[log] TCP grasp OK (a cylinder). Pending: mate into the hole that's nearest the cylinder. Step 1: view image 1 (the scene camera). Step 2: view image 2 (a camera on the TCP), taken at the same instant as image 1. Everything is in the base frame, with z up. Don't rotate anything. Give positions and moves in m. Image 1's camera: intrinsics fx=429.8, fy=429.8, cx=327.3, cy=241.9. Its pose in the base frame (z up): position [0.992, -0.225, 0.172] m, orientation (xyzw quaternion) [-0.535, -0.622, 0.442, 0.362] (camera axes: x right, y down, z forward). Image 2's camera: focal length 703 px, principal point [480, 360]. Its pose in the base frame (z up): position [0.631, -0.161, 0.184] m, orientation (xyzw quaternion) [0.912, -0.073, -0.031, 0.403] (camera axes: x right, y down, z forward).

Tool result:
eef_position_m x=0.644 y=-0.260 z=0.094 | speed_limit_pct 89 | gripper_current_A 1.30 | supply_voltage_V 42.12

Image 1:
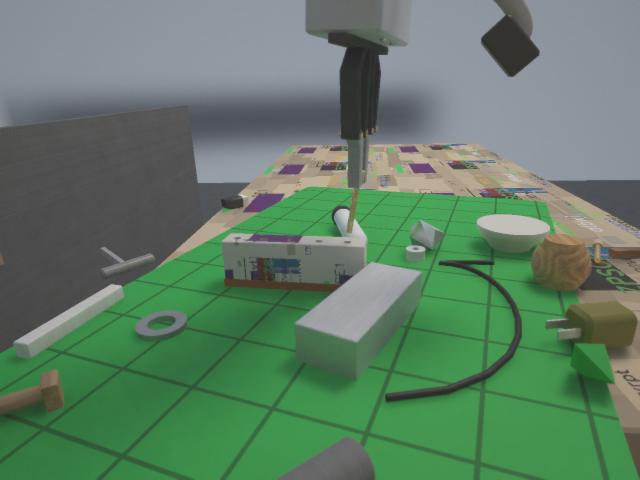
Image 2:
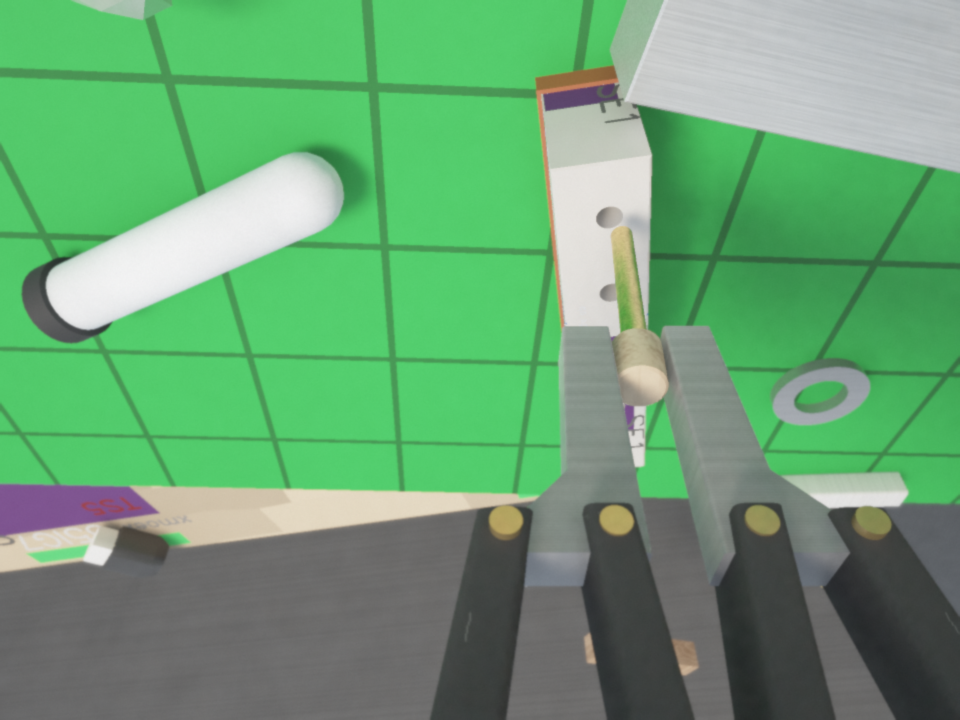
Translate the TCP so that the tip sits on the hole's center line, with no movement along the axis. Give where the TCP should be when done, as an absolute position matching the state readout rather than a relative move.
x=0.642 y=-0.262 z=0.094
